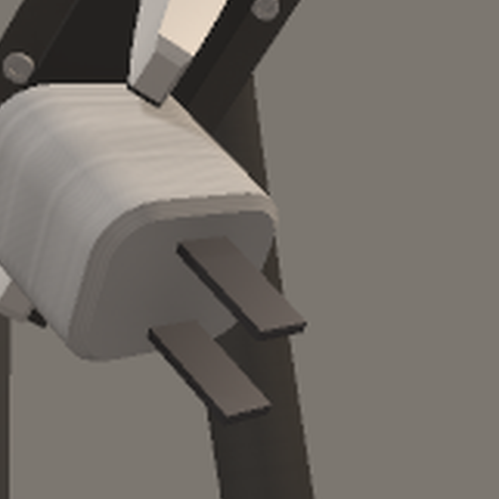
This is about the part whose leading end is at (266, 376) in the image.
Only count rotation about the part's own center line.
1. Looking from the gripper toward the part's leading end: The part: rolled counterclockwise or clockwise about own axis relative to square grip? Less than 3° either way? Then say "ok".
Clockwise
